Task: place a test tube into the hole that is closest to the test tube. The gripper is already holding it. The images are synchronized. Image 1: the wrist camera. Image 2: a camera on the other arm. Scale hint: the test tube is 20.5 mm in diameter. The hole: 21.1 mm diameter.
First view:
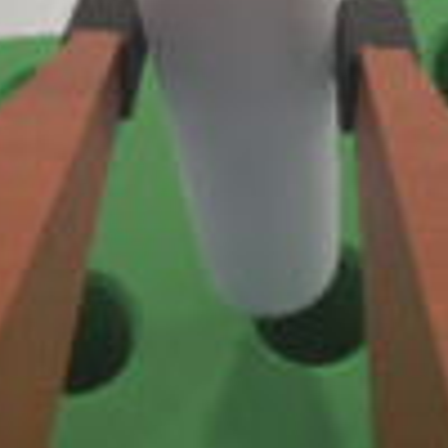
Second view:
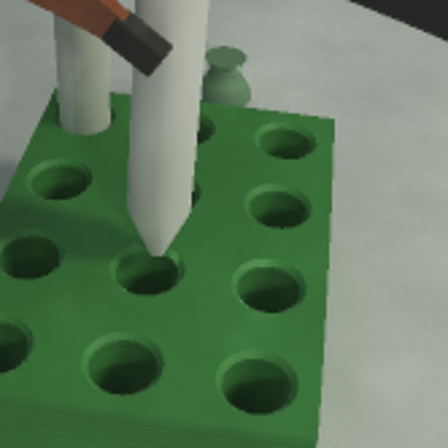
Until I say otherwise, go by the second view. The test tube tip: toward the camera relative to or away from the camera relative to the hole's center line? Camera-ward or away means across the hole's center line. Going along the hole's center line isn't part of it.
Away
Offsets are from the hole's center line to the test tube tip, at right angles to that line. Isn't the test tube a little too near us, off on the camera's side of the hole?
No
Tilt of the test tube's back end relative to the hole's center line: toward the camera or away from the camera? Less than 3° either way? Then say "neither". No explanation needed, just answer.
Away
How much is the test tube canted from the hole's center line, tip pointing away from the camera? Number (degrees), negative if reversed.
-6
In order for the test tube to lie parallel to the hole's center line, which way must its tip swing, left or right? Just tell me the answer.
Right
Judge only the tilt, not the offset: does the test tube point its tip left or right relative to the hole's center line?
Left
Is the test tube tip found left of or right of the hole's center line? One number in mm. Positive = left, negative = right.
-3
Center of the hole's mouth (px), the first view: (316, 304)
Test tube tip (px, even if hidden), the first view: (274, 296)
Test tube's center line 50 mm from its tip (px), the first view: (257, 161)
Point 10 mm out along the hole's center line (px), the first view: (321, 283)
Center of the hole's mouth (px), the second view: (146, 268)
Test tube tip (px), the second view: (156, 251)
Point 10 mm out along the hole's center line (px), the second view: (147, 246)
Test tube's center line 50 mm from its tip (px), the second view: (164, 122)
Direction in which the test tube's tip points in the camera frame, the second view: [-0.07, 0.74, 0.67]
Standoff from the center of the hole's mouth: 2 mm
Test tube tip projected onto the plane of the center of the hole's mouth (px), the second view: (156, 255)
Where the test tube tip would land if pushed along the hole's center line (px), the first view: (274, 299)
